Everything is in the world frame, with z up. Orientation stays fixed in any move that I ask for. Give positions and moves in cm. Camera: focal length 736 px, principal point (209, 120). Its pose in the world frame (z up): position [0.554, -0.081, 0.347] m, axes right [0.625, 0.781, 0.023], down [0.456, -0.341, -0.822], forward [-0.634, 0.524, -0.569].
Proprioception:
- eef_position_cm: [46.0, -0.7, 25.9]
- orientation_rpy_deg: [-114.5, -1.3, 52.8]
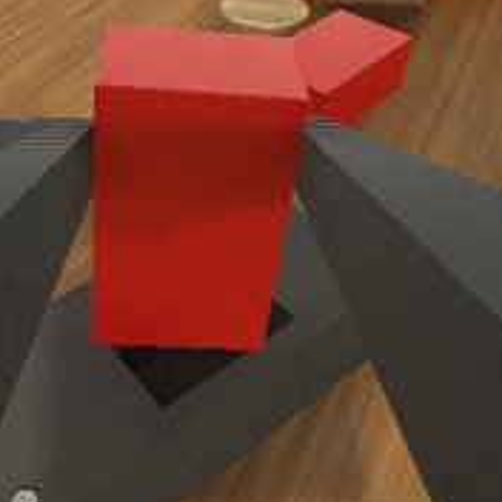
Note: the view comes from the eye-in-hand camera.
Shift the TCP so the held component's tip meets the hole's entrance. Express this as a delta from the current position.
[0.0, 0.6, -1.0]
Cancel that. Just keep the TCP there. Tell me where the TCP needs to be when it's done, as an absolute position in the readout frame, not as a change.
[46.0, -0.7, 25.9]
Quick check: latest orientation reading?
[-114.5, -1.3, 52.8]
